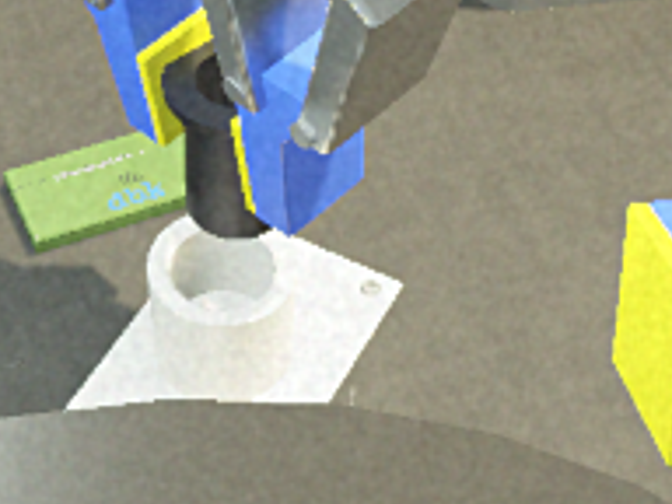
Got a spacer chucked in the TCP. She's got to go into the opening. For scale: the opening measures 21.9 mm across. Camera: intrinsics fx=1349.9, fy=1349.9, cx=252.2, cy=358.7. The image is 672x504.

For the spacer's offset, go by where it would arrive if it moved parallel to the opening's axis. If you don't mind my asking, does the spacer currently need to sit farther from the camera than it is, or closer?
closer
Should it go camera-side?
Yes.
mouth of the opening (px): [222, 264]
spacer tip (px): [237, 202]
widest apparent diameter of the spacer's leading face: 104 px
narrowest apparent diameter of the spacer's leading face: 74 px
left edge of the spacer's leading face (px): [185, 201]
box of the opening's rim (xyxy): [169, 224, 275, 306]
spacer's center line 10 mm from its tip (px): [238, 165]
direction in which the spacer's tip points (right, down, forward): [-0.02, 0.62, 0.78]
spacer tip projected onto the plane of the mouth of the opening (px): [237, 247]
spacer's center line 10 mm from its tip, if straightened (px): [237, 167]
